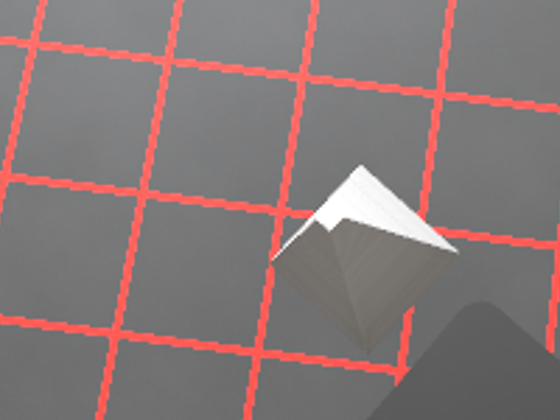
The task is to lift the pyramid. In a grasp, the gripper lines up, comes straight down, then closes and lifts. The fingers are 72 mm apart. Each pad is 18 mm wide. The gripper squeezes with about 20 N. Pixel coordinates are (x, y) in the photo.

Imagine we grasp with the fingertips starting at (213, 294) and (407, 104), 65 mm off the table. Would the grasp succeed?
Yes.
